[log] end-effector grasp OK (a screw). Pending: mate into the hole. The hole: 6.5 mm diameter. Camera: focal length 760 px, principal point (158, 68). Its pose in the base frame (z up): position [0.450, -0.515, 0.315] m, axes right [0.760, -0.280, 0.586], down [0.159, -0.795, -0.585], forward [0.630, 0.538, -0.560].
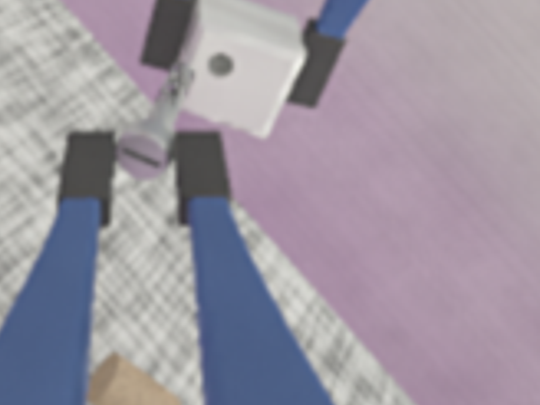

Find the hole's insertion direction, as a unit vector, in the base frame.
[0.54, 0.82, -0.20]
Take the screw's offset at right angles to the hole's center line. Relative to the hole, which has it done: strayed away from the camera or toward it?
away
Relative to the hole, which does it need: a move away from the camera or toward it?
toward
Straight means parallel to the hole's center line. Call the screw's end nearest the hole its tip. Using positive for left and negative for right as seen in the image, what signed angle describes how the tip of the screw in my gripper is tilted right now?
-10°
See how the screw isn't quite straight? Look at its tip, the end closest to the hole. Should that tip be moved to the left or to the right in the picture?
Left
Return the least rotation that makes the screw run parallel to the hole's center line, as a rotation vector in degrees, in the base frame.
[-4, 5, 8]
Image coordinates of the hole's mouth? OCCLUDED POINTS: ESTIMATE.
(220, 65)
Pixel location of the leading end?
(183, 72)
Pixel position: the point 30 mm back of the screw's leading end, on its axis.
(151, 136)
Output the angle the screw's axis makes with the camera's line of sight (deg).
29 degrees
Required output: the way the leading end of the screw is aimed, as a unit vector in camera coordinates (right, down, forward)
[0.24, -0.43, 0.87]
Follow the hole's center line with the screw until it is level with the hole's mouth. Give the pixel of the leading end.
(183, 71)
